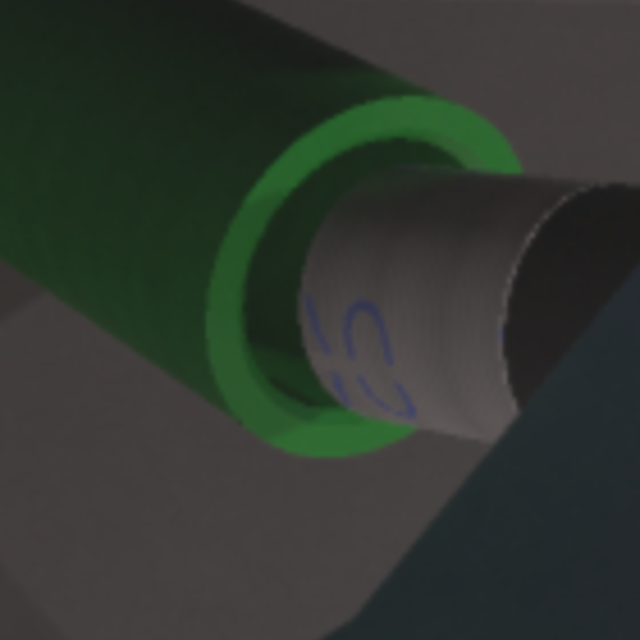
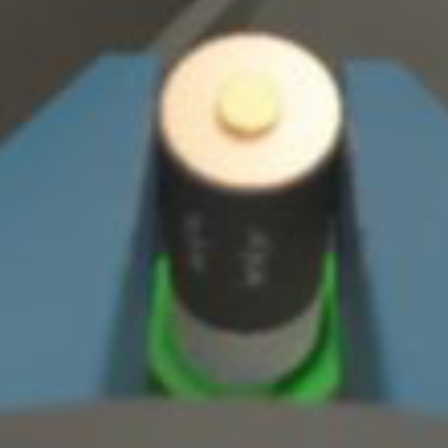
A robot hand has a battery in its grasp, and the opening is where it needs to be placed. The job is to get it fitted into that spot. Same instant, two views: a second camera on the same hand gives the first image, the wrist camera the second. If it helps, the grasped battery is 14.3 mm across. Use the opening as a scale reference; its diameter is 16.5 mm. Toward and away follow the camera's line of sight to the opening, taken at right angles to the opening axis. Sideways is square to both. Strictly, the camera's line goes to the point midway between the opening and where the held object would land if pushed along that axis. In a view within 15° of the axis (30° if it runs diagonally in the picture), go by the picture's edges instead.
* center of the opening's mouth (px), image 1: (380,279)
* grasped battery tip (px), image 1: (401,291)
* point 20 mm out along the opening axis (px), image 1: (607,409)
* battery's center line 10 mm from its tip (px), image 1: (526,309)
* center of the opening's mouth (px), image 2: (249,320)
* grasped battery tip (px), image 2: (244,320)
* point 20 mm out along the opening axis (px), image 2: (285,293)
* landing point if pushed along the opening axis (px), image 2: (239,324)
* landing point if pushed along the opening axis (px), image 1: (366,271)

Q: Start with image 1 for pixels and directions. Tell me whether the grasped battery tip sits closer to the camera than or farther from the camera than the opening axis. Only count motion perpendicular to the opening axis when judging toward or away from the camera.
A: closer

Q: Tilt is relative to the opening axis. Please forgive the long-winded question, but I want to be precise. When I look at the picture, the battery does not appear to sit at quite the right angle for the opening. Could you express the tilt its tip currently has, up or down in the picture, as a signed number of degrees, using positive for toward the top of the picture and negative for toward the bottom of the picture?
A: -14°

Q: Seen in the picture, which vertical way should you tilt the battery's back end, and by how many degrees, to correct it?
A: Down, 14°

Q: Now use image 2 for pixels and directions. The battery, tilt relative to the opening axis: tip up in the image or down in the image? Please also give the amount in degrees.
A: down, 12 deg
